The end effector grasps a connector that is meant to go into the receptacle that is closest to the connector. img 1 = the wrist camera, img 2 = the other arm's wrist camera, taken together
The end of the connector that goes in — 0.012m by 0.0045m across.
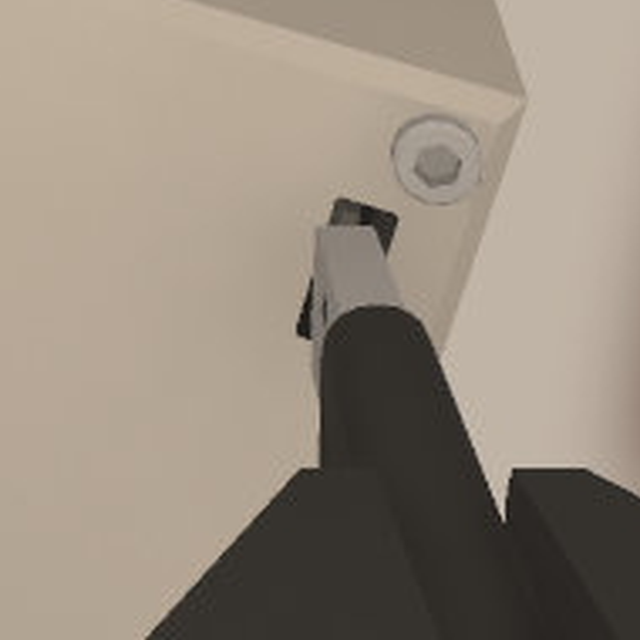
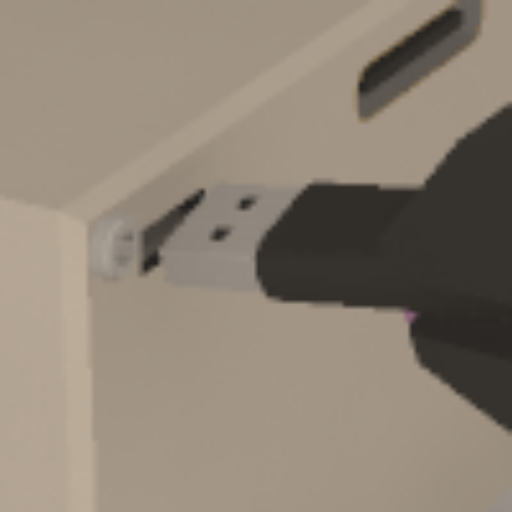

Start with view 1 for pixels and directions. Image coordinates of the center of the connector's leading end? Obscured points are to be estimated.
x=342, y=297
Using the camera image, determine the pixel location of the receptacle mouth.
x=346, y=276
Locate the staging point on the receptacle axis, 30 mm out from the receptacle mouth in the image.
x=340, y=578
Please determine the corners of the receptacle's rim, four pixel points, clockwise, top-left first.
x=336, y=195, x=400, y=215, x=355, y=355, x=293, y=335
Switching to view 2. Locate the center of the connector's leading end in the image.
x=192, y=233
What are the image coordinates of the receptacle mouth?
x=173, y=231
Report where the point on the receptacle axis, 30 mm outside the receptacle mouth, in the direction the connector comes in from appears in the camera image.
x=435, y=293
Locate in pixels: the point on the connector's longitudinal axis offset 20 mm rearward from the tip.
x=359, y=245
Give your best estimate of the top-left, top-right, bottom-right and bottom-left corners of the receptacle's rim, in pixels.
x=139, y=233, x=204, y=186, x=205, y=230, x=140, y=277
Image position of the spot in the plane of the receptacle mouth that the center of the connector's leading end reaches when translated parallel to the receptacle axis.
x=176, y=229
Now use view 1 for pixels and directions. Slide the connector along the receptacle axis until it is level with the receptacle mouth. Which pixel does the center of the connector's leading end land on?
x=342, y=283
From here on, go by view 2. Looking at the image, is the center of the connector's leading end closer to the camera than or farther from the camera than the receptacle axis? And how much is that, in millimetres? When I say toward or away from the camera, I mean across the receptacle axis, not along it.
Farther, 0.7 mm
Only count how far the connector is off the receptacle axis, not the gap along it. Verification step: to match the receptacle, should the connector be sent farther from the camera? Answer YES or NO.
NO
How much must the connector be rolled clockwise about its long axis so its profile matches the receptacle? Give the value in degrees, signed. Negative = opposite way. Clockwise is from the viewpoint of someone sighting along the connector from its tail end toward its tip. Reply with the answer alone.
13.6
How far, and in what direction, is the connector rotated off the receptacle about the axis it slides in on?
13.6 degrees counterclockwise
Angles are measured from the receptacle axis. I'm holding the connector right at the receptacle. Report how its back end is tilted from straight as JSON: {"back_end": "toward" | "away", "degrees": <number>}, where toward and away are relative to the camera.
{"back_end": "toward", "degrees": 6.9}
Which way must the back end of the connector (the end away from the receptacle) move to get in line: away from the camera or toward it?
Away from the camera
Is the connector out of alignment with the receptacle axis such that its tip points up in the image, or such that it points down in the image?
Down
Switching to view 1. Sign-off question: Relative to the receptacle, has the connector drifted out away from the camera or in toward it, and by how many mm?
Out away from the camera, 0.7 mm
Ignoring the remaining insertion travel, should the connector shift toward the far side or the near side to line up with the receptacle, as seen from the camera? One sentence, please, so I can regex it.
It should shift toward the near side.
